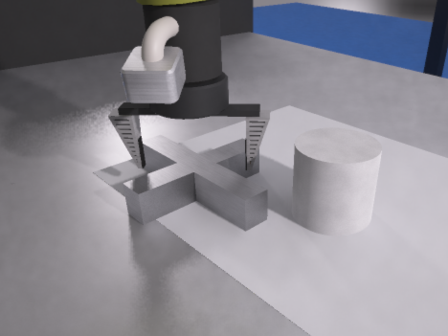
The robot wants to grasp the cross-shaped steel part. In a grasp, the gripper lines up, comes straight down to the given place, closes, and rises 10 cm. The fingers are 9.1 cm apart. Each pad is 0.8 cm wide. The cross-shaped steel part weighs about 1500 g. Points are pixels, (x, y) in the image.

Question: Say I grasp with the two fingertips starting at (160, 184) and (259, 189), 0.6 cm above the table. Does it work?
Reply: Yes
